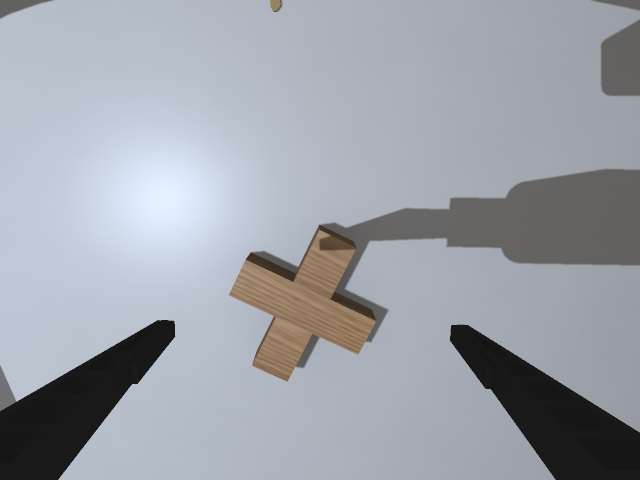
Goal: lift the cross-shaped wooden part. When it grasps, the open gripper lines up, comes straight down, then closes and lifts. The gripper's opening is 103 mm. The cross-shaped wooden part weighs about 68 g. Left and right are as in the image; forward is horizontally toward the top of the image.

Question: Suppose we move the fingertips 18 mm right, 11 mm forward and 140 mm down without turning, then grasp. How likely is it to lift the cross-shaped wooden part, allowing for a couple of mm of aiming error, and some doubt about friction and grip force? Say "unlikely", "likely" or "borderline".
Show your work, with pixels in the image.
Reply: Open fingertips: (265, 235) and (415, 237)
Their height above the table: 12 mm
Way in: clear.
The fingers overlap it by 12 mm from their tips.
They meet a corner or a slope.
That's too steep for friction to hold.
Answer: unlikely

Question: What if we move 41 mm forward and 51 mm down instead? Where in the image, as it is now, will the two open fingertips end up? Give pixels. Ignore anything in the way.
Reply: (204, 204) and (422, 208)

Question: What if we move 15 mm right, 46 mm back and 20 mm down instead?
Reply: (230, 410) and (464, 413)
